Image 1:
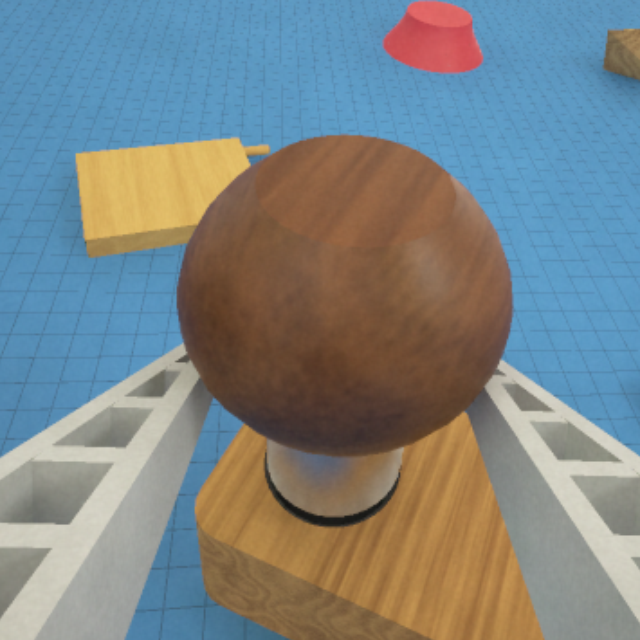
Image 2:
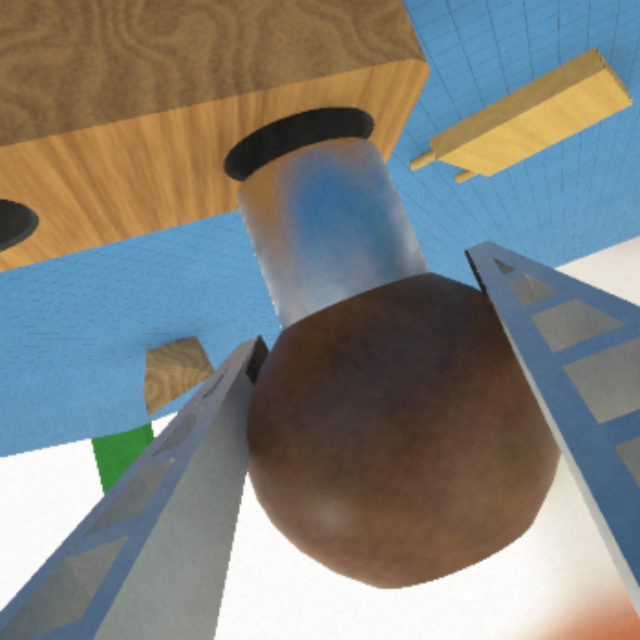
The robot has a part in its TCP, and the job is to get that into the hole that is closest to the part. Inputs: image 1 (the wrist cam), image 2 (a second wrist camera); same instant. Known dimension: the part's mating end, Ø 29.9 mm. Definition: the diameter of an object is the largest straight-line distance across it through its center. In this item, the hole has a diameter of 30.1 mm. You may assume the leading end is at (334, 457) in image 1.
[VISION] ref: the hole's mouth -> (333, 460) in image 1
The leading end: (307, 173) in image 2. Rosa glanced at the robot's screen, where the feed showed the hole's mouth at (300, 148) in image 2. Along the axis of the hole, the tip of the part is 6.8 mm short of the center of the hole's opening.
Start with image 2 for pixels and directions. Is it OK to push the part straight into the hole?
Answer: No. Tilt the part's tail end 2.2° left, pivoting on its leading end. Move the part 3.2 mm to the far side. Then slide it straight in.
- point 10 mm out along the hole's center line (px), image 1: (336, 436)
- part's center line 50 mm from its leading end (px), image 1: (347, 294)
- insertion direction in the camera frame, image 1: [-0.13, 0.75, 0.64]
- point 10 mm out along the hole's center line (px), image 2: (315, 192)
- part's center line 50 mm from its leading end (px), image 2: (401, 417)
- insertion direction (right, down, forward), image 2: [-0.33, -0.92, 0.24]
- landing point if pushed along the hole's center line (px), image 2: (296, 142)
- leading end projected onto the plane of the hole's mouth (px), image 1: (332, 473)
